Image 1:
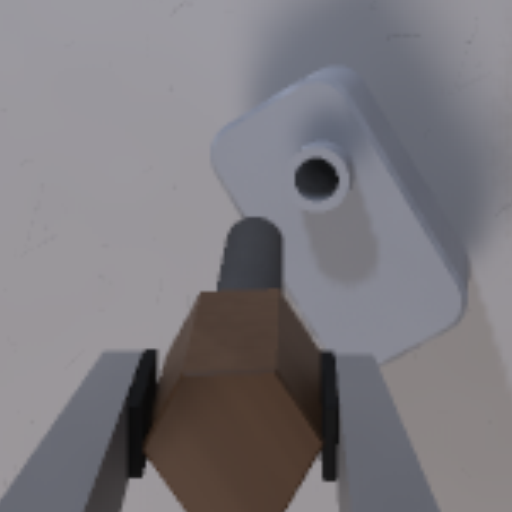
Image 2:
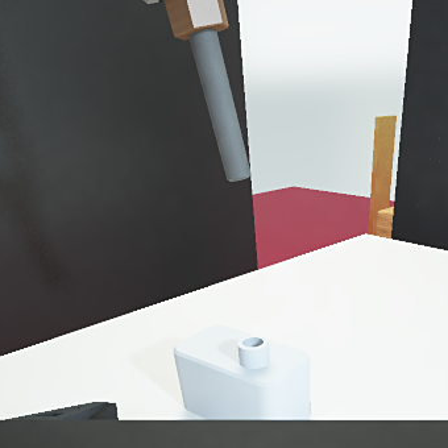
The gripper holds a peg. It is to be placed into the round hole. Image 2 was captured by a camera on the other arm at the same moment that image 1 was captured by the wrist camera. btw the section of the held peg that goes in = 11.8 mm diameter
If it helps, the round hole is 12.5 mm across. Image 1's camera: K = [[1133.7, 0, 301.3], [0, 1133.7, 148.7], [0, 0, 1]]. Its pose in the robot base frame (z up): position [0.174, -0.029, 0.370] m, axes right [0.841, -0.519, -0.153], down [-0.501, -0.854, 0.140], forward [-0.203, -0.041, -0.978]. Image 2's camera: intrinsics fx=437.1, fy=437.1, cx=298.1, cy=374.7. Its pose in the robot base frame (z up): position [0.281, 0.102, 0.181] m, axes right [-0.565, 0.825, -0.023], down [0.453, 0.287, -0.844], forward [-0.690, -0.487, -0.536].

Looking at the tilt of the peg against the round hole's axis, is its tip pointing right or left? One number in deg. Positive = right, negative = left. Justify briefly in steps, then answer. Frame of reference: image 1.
Tip at (254, 242)
50 mm back along its center line: (244, 335)
If it were straight, that would be at (194, 311)
The difference has a component of 49.1 px right
At about 6.1 px/mm, that's 49.1 / 6.1 = 8.0 mm
Its rear end leans asin(8.0 / 50) = 9° that way, so its tip points left
Answer: -9
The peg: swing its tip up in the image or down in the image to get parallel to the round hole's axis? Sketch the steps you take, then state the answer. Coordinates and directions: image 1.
Tip at (254, 242)
50 mm back along its center line: (244, 335)
If it were straight, that would be at (194, 311)
The difference has a component of 23.4 px down in the image
At about 6.04 px/mm, that's 23.4 / 6.04 = 3.9 mm
Its rear end leans asin(3.9 / 50) = 4° that way, so its tip points up in the image
Answer: down
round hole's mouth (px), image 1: (316, 179)
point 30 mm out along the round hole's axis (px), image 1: (300, 199)
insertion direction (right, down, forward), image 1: [0.15, -0.14, 0.98]
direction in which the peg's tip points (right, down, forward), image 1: [-0.01, -0.22, 0.98]
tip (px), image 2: (239, 179)
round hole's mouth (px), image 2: (253, 342)
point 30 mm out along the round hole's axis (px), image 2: (248, 294)
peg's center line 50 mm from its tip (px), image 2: (207, 52)
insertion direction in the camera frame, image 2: [0.02, 0.84, 0.54]
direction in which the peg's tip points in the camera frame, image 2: [0.20, 0.83, 0.52]
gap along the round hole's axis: 89.4 mm
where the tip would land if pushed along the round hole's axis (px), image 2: (254, 343)
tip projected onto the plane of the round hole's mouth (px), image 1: (316, 172)
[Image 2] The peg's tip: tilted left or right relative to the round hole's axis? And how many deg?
right, 10°
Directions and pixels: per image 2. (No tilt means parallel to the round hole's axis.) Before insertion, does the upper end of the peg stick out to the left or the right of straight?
left
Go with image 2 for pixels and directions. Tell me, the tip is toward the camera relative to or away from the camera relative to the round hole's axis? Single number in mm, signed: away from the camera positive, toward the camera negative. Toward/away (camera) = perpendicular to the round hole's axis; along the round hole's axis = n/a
-2.0
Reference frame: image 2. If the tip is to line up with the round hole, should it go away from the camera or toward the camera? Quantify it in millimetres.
away, 2.0 mm
